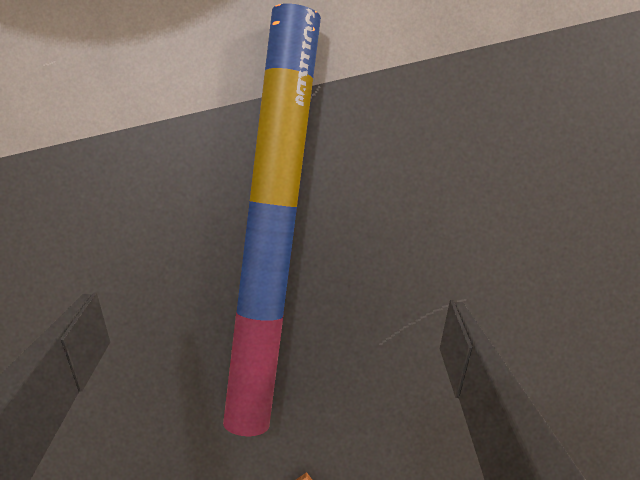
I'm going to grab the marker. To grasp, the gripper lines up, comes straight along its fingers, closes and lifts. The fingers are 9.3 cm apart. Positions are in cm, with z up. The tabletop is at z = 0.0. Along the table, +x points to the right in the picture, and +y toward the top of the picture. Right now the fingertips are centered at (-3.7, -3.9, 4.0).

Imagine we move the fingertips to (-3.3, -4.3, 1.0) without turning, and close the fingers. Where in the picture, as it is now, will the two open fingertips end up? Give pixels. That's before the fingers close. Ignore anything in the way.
(156, 305) and (429, 310)

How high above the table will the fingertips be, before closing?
1.0 cm

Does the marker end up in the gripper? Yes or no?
Yes

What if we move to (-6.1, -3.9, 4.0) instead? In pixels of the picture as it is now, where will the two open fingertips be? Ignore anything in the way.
(15, 318) and (356, 325)

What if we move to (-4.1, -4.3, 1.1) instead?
(133, 307) and (408, 312)
